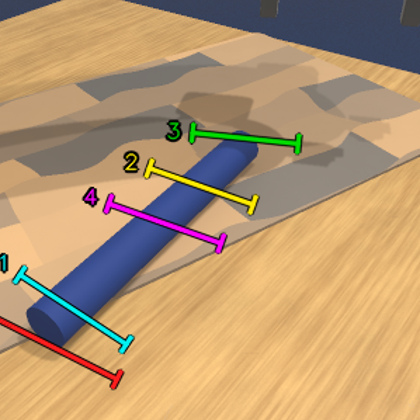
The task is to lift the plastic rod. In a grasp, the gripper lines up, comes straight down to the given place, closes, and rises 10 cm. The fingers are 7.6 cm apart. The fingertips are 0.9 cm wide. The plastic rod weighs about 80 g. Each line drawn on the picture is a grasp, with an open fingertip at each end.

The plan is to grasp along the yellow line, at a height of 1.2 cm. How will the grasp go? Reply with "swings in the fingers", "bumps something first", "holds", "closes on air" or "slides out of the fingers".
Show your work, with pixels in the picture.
Open fingertips: [149, 168] and [253, 204]
Way in: clear.
The fingers overlap it by 1.2 cm from their tips.
Width at the pads: 2.3 cm
Once gripped, the pads press on it about 5° from head-on.
Weight: about 80 g
Center of mass: [162, 219], 4.1 cm horizontally from the middle of where it's gripped
The pads can hold that.
Answer: holds
